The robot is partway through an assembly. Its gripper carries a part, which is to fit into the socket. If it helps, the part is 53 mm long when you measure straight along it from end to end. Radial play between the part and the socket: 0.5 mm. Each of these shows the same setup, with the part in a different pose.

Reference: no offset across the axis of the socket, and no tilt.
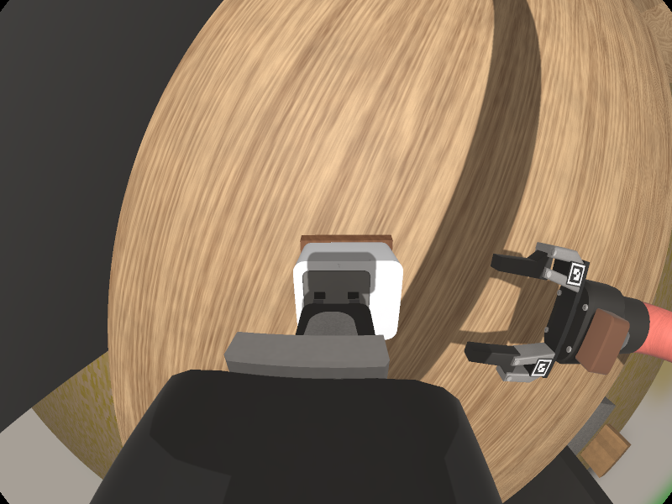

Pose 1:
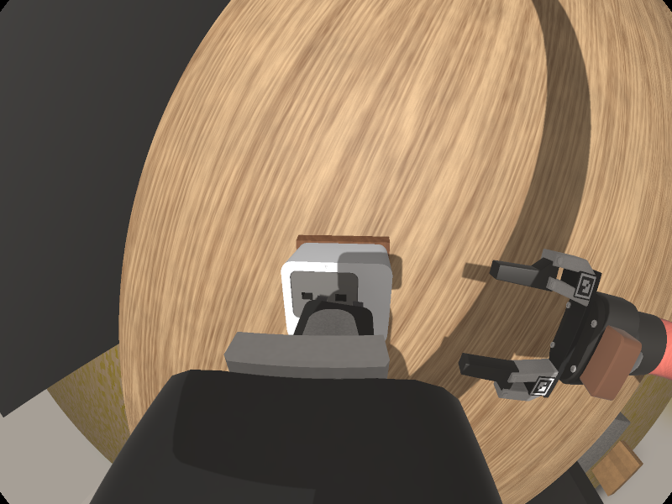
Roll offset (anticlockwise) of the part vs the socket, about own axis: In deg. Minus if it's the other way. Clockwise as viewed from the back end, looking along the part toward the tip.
-8.1
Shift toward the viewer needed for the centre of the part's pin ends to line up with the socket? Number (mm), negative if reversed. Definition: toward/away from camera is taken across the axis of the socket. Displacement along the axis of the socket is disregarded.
-3.3
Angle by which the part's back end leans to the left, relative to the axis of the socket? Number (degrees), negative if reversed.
-1.9
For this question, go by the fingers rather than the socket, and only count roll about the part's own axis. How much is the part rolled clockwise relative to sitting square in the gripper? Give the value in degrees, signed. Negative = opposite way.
8.1
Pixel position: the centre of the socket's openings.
[323, 297]
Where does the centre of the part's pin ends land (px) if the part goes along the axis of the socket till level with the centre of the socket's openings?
[340, 297]

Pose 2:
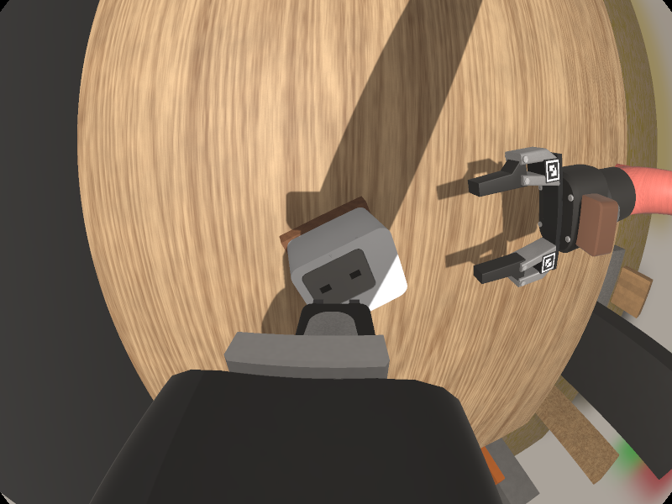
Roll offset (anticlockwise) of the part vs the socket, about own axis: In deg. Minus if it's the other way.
-23.4
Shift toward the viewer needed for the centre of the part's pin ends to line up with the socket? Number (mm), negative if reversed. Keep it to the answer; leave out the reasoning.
2.3
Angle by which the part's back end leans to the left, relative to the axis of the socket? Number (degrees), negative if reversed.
9.7
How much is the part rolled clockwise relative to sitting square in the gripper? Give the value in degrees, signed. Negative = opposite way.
0.0
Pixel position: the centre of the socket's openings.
[340, 281]
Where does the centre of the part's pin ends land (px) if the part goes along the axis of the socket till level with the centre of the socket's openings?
[331, 288]

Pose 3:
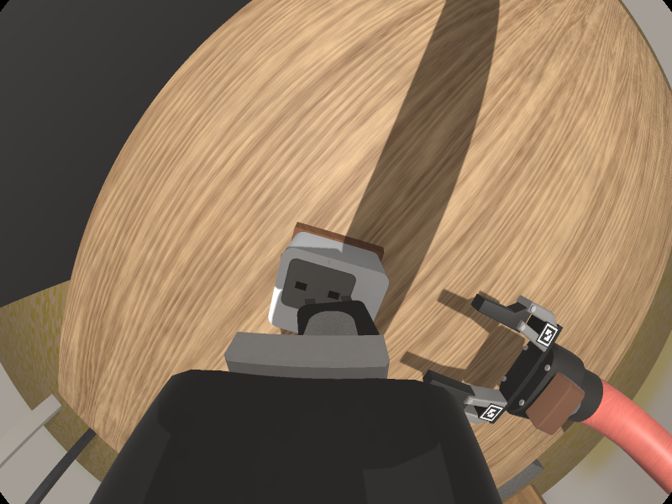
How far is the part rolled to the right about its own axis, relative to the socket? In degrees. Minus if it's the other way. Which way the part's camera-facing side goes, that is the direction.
-17.3
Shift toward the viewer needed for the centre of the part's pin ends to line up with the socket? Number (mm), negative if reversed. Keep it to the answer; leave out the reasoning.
1.2
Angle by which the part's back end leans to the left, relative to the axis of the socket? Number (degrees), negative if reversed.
-10.4
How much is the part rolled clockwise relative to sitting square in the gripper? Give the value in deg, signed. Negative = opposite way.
-0.2
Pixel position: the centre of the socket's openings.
[317, 290]
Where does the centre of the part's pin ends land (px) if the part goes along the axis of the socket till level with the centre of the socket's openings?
[328, 293]

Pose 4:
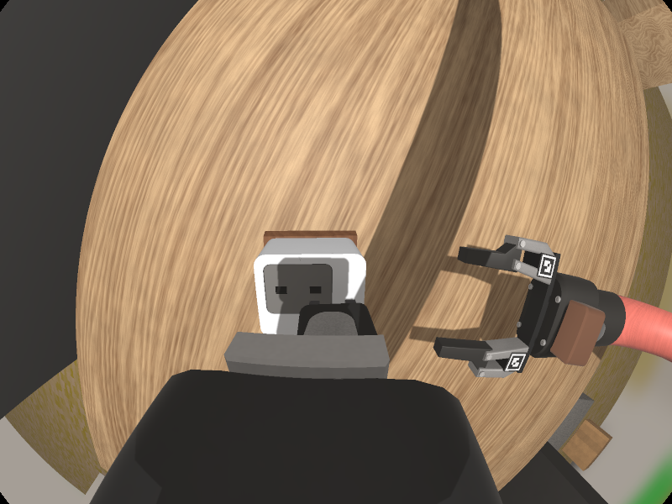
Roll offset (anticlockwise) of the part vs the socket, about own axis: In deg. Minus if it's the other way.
1.5
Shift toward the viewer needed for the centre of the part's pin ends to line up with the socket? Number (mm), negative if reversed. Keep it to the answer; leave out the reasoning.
6.0
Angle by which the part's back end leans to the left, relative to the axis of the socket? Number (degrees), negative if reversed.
1.2
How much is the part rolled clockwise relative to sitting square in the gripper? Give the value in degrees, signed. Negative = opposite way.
0.0
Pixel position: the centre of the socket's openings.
[298, 290]
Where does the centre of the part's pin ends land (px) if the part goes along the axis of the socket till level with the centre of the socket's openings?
[331, 297]

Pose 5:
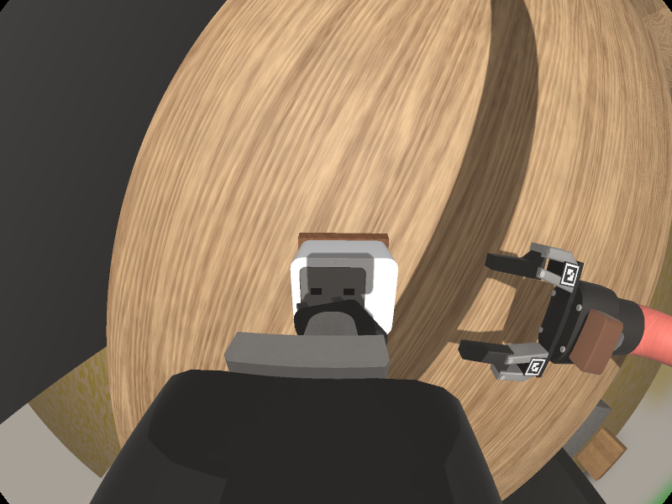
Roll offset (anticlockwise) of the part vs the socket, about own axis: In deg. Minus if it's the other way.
0.9
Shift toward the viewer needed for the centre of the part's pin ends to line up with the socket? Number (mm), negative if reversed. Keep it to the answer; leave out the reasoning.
1.3
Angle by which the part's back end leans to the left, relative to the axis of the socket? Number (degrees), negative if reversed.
-20.4
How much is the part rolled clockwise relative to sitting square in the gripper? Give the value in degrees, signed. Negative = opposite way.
-0.1
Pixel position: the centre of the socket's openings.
[332, 291]
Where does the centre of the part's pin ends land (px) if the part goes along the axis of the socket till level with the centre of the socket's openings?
[320, 292]

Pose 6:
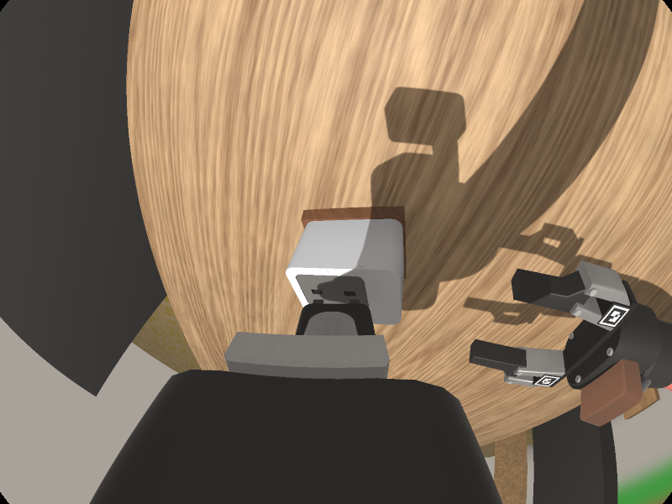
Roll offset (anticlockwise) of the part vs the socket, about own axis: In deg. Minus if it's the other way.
-8.1
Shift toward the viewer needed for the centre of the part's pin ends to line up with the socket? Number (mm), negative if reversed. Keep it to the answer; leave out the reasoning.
-1.4
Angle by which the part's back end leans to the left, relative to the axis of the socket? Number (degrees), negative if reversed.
-5.6
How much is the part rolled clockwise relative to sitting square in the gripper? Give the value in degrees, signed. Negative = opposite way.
0.0
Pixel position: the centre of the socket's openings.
[333, 292]
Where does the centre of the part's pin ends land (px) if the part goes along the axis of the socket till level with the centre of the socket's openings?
[338, 293]

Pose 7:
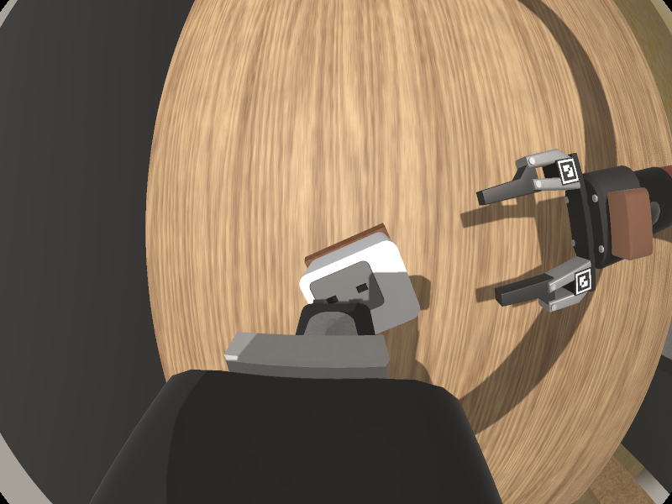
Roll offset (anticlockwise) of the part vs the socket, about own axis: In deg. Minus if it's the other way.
-24.3
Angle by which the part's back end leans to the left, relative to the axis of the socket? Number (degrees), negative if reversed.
-3.3
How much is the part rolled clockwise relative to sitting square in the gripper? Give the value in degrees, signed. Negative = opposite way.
0.0
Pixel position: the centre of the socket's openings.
[347, 294]
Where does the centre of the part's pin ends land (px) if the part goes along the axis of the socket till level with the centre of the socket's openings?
[337, 293]
